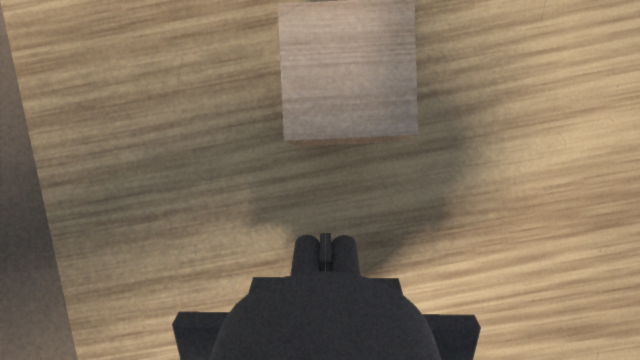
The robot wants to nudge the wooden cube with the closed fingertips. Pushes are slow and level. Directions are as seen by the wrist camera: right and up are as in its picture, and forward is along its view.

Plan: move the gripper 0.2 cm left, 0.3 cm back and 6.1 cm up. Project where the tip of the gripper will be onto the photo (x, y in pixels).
(320, 107)

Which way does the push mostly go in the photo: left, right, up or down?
up

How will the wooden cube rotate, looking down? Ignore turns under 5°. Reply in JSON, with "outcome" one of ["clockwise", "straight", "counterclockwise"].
{"outcome": "clockwise"}
